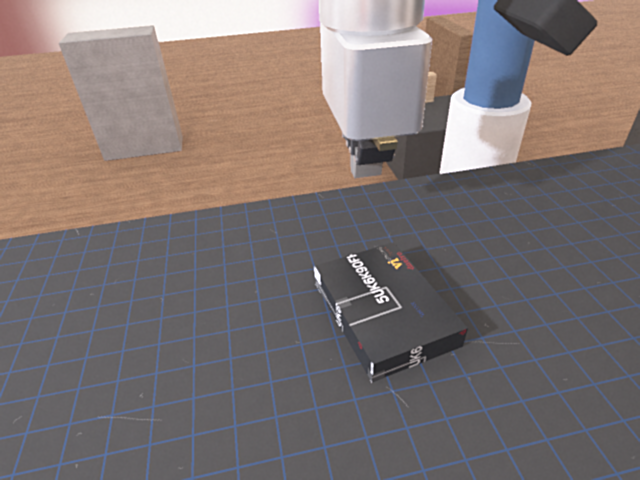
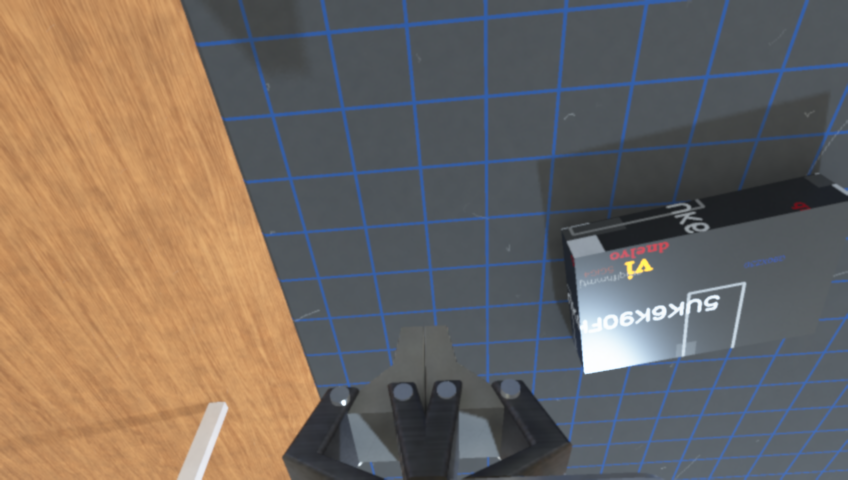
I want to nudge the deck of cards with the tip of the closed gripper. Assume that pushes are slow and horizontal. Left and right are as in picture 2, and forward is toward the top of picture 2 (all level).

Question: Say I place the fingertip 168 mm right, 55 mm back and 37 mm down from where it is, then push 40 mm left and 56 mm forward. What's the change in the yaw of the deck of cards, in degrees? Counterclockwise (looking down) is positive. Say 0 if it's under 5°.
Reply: 40
